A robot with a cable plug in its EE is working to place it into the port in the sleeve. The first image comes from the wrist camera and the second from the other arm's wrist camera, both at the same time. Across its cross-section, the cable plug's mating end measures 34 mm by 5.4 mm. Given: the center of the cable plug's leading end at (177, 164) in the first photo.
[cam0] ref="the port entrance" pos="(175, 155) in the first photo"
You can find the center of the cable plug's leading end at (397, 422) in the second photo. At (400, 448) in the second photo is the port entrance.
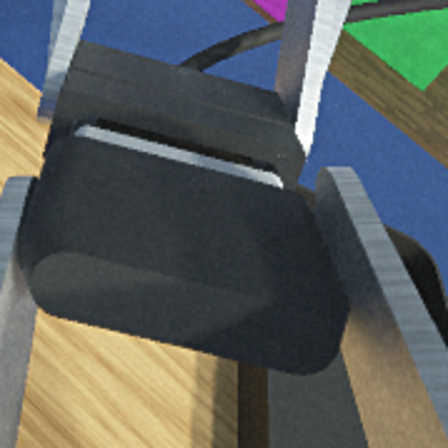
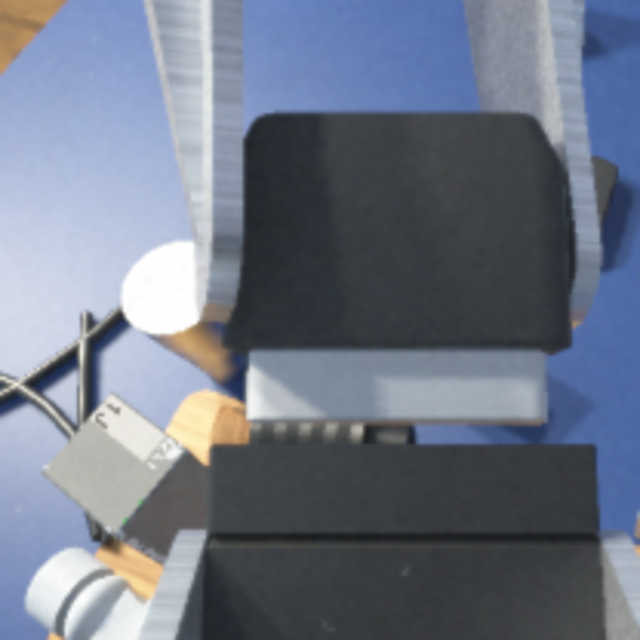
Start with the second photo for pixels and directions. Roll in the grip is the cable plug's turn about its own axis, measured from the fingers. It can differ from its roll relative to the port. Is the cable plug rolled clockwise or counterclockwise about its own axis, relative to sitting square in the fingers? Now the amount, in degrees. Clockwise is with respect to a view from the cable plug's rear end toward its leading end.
clockwise, 17 deg
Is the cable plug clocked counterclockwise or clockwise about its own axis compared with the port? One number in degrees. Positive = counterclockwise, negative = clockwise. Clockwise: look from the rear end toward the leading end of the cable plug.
0
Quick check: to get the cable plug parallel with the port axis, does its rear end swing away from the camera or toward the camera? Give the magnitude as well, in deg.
0 deg
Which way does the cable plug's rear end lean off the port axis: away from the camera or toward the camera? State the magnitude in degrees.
0 deg
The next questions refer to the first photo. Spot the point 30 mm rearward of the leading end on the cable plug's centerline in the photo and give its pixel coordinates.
(185, 281)
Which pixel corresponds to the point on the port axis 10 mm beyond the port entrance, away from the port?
(176, 186)
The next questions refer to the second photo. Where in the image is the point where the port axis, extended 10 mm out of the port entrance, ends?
(399, 361)
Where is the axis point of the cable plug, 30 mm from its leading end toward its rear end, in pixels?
(395, 173)
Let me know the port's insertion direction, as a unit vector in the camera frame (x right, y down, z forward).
[0.00, 0.98, -0.20]
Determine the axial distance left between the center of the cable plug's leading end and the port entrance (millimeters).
2.9 mm
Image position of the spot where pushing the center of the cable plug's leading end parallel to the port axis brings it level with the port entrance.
(397, 448)
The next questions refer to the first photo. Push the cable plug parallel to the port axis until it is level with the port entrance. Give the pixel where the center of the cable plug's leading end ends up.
(177, 156)
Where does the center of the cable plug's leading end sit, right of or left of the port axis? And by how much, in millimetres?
right, 0.3 mm
